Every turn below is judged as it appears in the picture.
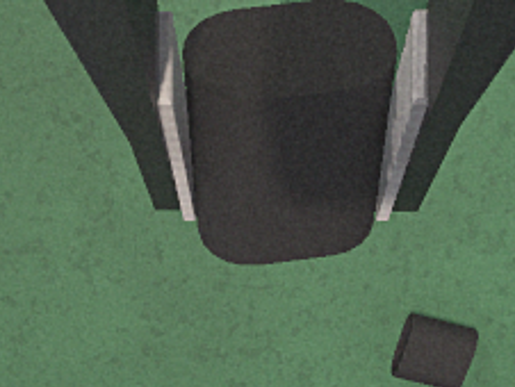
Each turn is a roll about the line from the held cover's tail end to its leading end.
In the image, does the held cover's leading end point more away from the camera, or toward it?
Away

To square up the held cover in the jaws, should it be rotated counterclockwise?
No

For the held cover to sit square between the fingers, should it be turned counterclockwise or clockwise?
Clockwise
